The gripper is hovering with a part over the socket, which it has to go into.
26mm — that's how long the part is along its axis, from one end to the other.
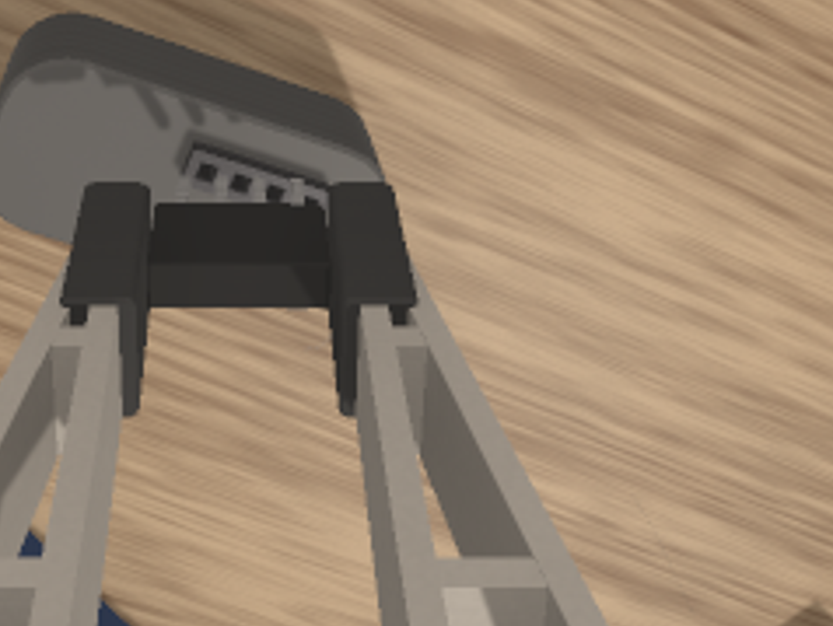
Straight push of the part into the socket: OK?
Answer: No. Tilt the part's rear end 4° to the right, pivoting on its tip. Roll it 22° clockwise, as seen from its rear end. Move the part 2.1 mm to the right and 4.3 mm further from the camera. Then guide it straight in.

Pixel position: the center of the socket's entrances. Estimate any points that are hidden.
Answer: (257, 189)

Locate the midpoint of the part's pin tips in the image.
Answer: (240, 182)

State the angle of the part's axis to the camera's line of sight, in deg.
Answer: 27

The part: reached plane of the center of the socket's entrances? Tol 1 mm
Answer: No

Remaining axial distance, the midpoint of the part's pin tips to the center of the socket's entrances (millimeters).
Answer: 5.0 mm

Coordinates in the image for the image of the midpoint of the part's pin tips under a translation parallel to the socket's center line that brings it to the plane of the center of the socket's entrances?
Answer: (237, 165)

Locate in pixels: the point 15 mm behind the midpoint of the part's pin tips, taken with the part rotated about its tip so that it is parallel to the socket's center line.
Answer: (249, 240)
